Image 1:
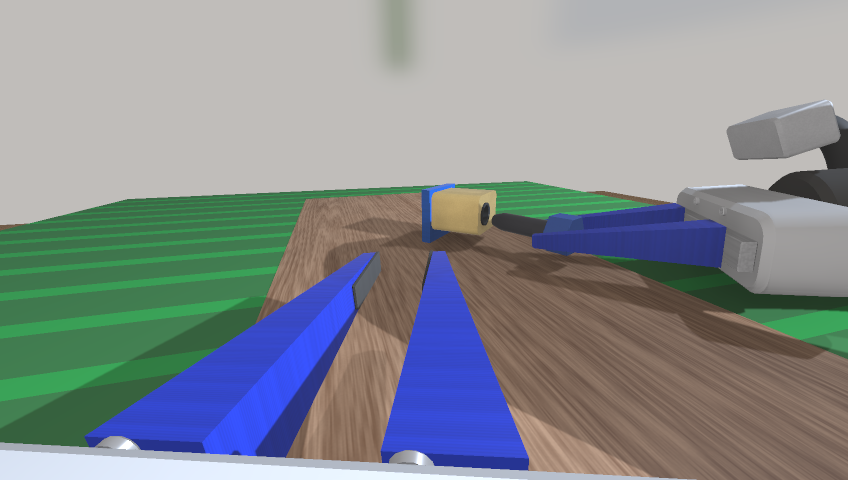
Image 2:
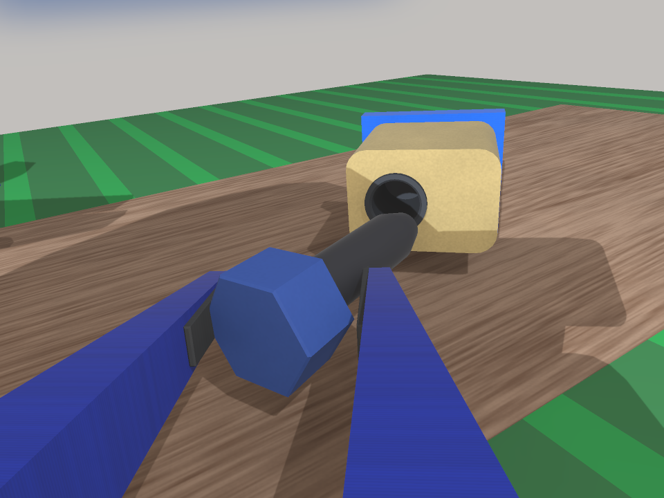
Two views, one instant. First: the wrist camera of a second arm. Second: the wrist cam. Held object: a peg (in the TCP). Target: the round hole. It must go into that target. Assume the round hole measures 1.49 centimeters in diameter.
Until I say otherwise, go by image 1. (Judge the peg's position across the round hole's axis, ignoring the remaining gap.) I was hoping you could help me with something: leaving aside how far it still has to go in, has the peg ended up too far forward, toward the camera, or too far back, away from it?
back
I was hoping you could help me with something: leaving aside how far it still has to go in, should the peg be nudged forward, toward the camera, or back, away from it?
forward
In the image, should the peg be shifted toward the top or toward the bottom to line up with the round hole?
Toward the top
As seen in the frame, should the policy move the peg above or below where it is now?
Above
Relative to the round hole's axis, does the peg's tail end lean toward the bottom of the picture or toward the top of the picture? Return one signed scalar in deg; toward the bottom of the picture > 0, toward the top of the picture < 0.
4.4
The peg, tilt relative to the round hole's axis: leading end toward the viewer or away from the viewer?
Away
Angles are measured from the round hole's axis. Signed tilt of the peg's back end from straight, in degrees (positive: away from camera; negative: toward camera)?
-19.9°
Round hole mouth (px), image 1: (486, 214)
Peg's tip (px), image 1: (495, 219)
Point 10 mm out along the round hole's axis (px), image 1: (498, 215)
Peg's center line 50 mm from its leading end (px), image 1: (551, 231)
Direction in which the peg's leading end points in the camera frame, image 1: [-0.64, -0.21, 0.74]
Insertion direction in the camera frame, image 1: [-0.87, -0.13, 0.48]
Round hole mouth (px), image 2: (395, 204)
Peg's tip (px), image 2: (403, 227)
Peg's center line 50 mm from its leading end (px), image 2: (302, 301)
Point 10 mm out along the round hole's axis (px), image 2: (390, 216)
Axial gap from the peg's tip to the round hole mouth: 7 mm
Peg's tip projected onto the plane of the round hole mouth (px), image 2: (405, 219)
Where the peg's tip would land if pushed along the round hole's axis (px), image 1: (487, 219)
